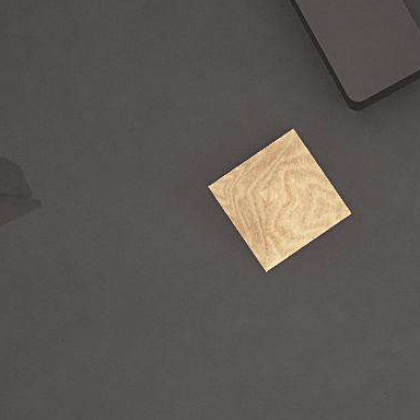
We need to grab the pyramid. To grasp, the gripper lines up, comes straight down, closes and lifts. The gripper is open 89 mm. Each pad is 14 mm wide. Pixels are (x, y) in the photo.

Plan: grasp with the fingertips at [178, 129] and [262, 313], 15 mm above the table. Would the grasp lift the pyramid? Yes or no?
No
